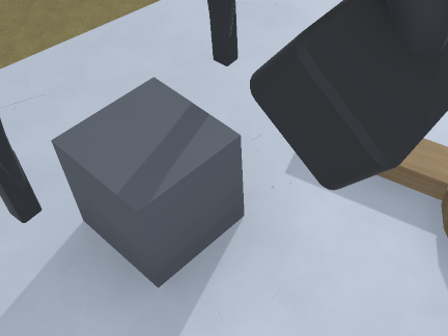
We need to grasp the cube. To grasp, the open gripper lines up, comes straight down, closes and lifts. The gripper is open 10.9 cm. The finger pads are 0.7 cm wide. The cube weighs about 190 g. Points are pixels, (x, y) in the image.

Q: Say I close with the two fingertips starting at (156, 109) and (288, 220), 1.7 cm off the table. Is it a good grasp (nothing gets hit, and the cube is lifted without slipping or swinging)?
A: No.
